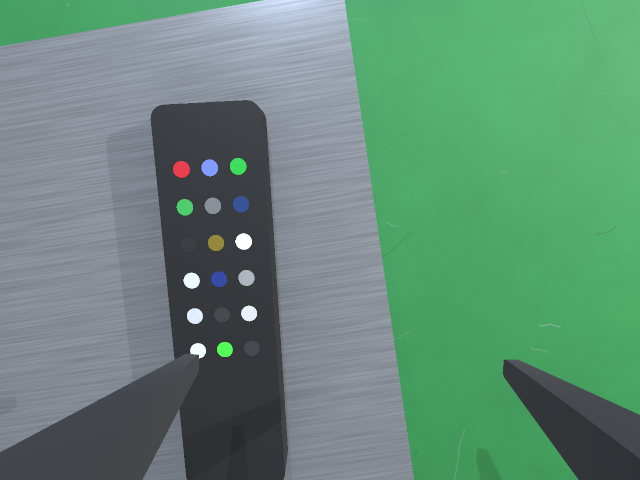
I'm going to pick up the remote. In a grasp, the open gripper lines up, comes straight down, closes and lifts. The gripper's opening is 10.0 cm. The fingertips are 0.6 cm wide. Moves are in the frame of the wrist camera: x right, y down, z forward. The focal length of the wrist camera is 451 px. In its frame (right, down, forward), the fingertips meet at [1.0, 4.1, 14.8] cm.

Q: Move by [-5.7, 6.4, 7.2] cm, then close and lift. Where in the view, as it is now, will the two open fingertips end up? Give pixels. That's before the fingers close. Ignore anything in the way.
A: [123, 452] and [327, 456]

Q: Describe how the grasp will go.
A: It's held firmly, and lifts cleanly.
